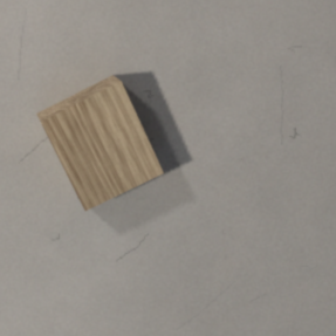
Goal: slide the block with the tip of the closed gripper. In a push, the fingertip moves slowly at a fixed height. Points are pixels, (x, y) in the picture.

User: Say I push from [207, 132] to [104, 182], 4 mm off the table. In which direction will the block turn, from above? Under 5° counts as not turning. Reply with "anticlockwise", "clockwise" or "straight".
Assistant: clockwise
